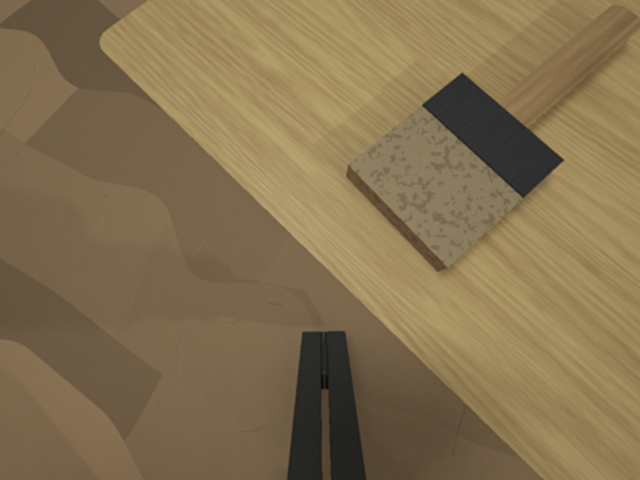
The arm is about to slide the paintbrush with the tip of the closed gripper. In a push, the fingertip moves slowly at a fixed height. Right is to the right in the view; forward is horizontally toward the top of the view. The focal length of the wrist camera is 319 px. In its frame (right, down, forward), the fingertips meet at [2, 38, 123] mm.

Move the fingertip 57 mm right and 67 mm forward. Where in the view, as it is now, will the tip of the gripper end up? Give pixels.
[453, 179]

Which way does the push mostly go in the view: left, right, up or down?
up

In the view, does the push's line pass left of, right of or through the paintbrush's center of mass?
Through it

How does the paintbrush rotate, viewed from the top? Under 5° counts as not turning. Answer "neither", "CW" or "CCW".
neither
